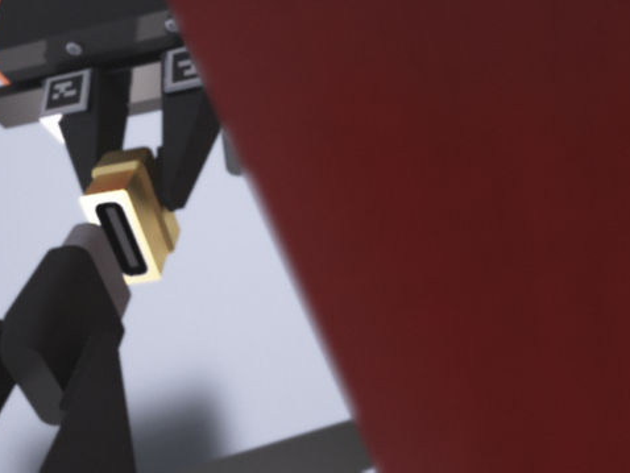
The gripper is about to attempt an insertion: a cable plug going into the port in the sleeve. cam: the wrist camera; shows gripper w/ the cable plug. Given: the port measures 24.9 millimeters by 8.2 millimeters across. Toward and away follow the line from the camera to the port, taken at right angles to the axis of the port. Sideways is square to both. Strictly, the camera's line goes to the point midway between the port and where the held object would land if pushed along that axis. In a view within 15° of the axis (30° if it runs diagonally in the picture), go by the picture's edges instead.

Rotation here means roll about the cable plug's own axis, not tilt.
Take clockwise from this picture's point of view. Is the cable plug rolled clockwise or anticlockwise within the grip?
anticlockwise
